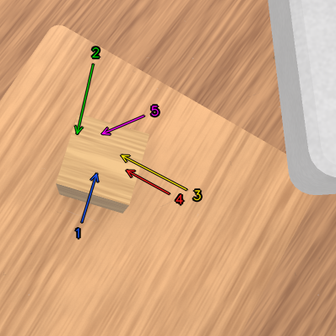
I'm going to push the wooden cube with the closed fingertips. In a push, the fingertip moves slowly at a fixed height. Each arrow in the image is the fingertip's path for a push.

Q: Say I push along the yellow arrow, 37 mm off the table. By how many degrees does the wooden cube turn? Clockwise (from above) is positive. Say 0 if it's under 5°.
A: -23
